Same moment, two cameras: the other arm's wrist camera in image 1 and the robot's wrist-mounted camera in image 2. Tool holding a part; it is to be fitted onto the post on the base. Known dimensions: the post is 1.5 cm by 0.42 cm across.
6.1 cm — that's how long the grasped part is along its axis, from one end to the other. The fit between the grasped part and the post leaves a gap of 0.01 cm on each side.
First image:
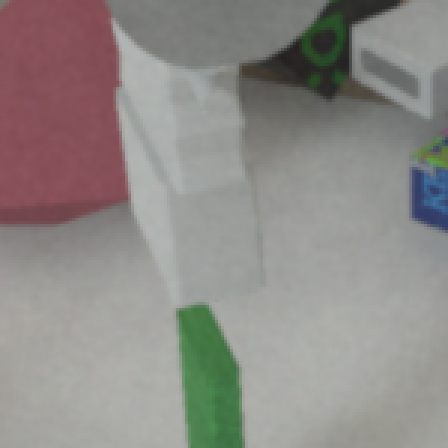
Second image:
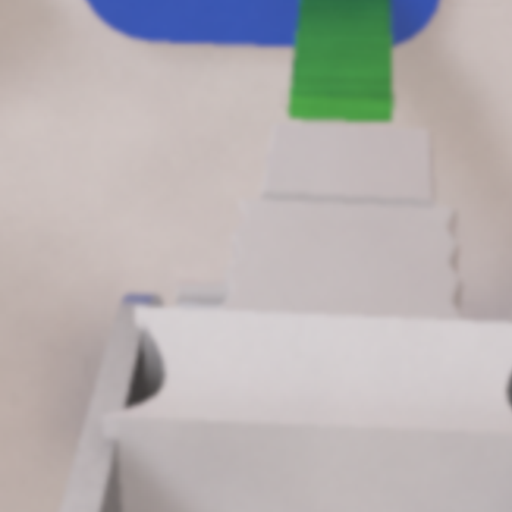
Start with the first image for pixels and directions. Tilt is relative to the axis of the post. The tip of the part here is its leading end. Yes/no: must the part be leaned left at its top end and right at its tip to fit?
no
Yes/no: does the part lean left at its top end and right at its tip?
yes
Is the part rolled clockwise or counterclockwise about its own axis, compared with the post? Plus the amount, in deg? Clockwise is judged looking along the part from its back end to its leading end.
0°
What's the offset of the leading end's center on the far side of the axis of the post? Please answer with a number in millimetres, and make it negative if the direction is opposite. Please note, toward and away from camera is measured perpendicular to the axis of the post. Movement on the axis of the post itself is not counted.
2
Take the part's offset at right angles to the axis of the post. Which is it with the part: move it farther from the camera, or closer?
Move it closer to the camera, 2 mm.
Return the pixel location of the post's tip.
x=207, y=339
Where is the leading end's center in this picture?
x=197, y=248
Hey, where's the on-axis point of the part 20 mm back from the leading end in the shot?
x=179, y=96
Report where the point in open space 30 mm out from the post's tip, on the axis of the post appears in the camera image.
x=191, y=116
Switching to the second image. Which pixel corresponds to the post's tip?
x=340, y=109
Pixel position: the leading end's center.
x=351, y=157
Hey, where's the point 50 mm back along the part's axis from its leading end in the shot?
x=334, y=434
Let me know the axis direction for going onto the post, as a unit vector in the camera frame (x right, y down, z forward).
[0.00, -0.50, 0.87]
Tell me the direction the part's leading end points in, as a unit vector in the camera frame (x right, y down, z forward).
[0.01, -0.46, 0.89]
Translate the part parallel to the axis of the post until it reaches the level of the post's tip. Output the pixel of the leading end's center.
x=352, y=109
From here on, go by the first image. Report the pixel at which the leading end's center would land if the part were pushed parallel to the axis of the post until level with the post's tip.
x=203, y=332
